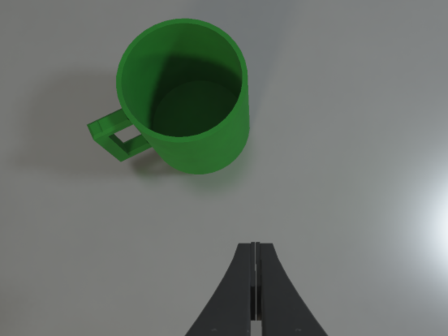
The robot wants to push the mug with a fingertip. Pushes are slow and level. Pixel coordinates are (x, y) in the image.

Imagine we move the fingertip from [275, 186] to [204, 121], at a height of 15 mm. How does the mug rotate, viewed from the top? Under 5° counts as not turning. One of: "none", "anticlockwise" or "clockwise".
anticlockwise
